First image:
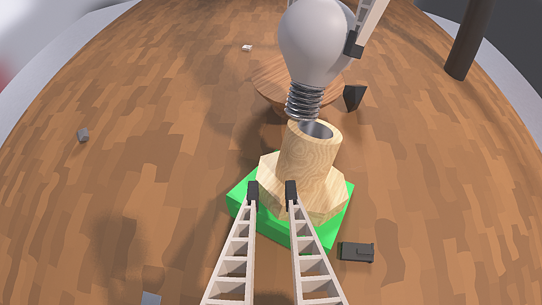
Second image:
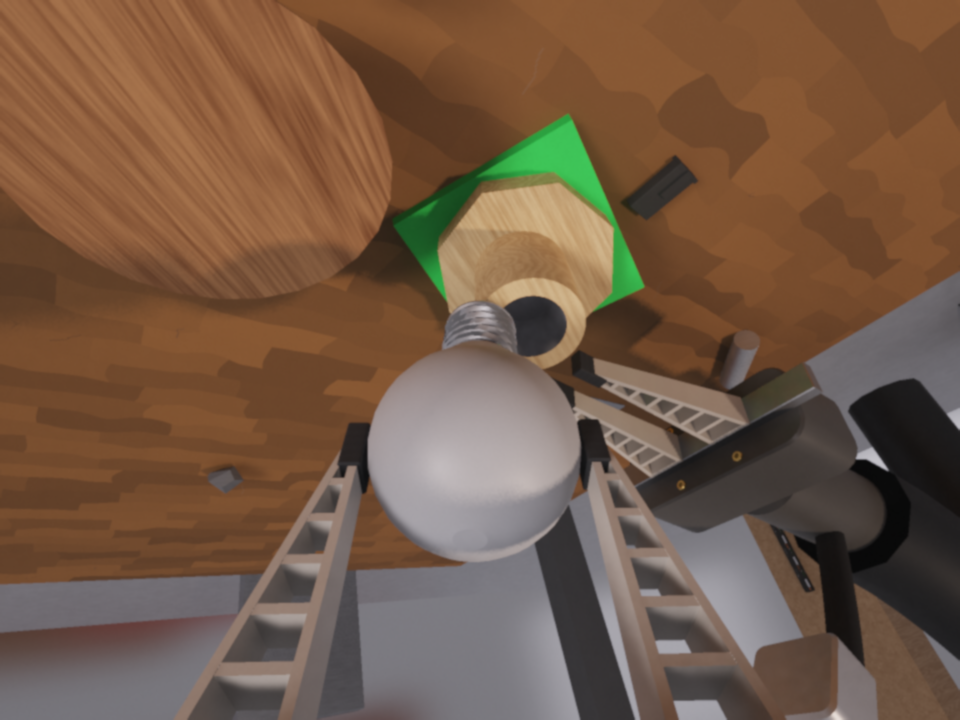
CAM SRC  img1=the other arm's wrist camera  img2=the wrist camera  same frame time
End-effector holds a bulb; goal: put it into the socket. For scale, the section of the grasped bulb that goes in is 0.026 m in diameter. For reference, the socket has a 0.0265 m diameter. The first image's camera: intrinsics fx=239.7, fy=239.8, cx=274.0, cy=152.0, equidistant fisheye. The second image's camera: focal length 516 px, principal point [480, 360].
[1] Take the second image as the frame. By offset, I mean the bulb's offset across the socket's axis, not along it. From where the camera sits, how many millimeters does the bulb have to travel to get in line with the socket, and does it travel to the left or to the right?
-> 18.1 mm, to the right
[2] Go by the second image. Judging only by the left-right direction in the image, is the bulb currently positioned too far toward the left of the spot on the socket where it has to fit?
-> Yes
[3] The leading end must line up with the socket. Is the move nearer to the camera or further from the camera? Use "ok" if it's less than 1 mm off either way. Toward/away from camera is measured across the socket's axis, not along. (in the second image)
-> further
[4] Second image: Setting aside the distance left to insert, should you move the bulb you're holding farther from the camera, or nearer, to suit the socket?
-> Farther
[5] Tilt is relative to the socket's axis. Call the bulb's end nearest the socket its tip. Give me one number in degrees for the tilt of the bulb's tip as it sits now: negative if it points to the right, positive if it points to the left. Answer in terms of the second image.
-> -2.7°
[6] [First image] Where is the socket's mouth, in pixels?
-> [315, 129]
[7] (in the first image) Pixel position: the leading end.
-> [300, 114]
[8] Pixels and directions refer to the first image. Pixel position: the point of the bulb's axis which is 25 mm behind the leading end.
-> [308, 82]
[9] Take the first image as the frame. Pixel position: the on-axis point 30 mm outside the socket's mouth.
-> [328, 89]
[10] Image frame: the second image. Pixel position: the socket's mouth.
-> [530, 327]
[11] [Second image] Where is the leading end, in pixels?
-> [480, 329]
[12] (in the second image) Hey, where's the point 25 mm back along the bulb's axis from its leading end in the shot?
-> [478, 372]
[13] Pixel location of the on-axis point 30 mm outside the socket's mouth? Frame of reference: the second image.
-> [539, 378]
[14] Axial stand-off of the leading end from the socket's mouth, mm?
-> 1.9 mm
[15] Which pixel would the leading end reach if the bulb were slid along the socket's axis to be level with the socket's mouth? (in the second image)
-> [480, 326]
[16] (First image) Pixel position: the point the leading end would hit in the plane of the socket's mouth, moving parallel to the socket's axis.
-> [300, 116]
